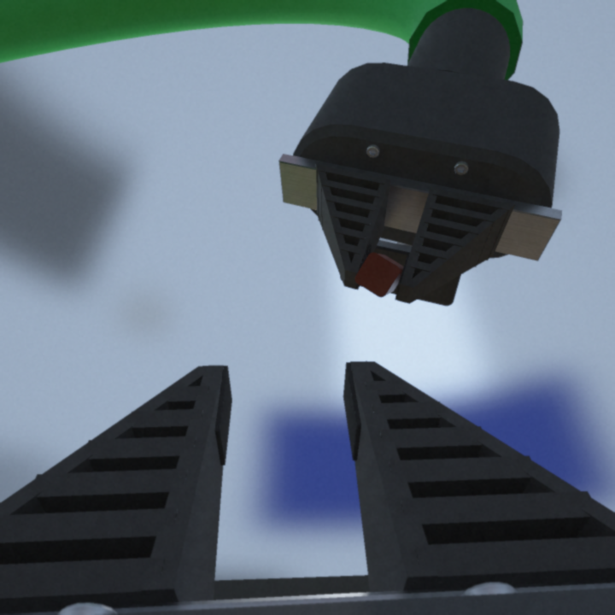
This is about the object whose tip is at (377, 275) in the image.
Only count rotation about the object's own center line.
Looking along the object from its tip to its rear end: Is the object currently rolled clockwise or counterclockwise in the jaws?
clockwise
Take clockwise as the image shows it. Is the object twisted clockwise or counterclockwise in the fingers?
clockwise
